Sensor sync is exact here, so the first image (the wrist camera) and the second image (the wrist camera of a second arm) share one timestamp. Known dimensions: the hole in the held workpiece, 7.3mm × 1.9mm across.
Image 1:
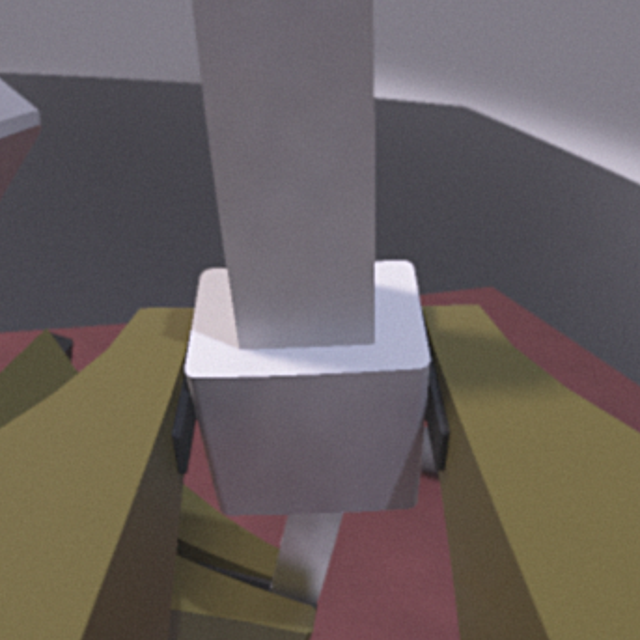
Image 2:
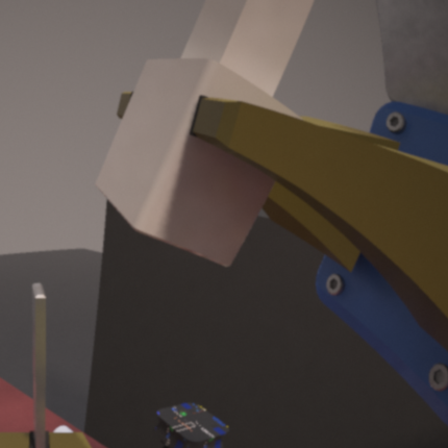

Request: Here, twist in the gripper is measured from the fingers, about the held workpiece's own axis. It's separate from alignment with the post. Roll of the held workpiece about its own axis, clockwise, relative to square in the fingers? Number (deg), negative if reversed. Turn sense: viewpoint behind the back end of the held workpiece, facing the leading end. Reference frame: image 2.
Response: 0

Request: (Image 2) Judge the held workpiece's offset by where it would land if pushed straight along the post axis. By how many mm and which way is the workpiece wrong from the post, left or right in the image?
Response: 14.9 mm right

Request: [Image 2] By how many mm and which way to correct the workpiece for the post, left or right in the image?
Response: 14.9 mm left

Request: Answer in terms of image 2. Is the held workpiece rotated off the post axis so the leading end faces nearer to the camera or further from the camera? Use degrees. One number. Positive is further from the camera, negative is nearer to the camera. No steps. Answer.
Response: 9

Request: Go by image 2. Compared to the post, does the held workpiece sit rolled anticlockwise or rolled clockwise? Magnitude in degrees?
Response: 5° anticlockwise

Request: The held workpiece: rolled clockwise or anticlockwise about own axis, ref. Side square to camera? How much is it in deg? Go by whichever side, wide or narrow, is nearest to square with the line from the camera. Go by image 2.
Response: 27° anticlockwise

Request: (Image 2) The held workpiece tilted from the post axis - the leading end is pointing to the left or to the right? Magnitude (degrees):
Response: 20° left

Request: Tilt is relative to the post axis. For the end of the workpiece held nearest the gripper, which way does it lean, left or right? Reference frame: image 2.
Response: right
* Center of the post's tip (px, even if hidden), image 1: (329, 457)
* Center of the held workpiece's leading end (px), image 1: (317, 459)
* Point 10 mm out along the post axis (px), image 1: (346, 389)
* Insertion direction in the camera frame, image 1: [-0.20, 0.94, 0.27]
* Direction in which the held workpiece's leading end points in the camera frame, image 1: [0.04, 0.83, 0.55]
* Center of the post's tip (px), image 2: (38, 288)
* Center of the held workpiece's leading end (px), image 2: (157, 221)
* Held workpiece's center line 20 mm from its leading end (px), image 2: (222, 80)
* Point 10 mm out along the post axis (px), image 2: (38, 212)
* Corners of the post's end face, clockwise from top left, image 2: (32, 282), (41, 282), (45, 295), (35, 295)
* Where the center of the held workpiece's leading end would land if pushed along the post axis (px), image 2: (152, 293)
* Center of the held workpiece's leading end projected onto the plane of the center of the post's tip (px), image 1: (300, 530)

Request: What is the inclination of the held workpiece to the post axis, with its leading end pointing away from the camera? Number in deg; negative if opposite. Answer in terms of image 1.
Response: 20

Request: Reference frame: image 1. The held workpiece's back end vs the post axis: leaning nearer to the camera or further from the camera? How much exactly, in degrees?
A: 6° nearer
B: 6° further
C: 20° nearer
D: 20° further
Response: C
